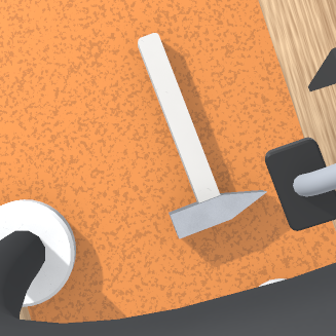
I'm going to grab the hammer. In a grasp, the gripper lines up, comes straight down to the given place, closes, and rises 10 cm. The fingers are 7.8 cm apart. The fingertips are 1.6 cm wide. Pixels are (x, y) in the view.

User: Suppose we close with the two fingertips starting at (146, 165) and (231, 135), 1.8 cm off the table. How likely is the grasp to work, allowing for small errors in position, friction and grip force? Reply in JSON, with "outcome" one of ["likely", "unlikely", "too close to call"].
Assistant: {"outcome": "too close to call"}
